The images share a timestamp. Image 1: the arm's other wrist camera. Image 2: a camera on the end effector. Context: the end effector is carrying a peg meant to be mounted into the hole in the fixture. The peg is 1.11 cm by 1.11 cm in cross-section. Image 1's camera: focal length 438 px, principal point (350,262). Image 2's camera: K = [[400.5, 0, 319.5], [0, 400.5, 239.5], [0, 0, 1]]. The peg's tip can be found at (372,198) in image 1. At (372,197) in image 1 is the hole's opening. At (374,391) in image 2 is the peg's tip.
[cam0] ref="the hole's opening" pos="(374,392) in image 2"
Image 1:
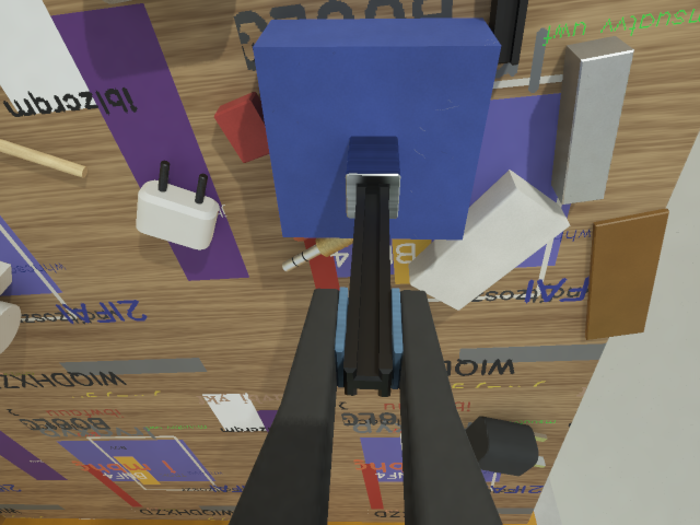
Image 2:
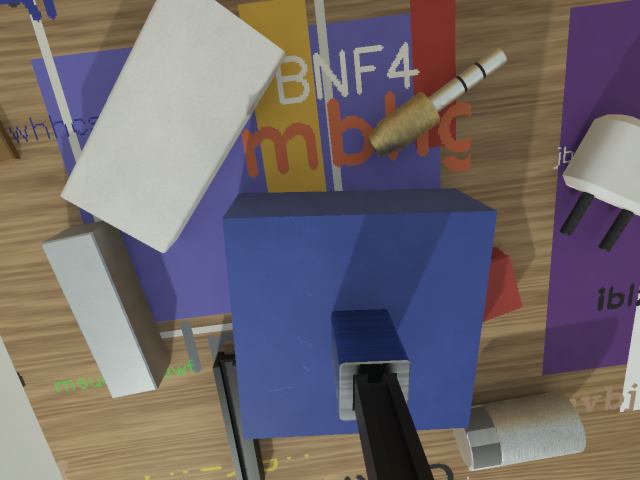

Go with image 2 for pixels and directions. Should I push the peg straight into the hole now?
Yes. It's lined up and straight, so slide it straight in.

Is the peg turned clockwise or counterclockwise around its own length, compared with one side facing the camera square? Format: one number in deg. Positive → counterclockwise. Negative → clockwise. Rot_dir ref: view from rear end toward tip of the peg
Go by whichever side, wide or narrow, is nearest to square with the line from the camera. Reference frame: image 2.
-14
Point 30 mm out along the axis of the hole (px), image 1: (371,251)
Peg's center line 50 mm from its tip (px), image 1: (369,299)
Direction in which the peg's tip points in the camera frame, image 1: [0.05, -0.67, 0.74]
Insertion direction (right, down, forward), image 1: [0.05, -0.68, 0.74]
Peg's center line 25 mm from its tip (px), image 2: (396,470)
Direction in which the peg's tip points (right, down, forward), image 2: [-0.06, -0.33, 0.94]
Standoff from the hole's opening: 0 mm
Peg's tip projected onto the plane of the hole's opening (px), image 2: (374,390)
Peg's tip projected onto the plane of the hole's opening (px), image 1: (372,198)
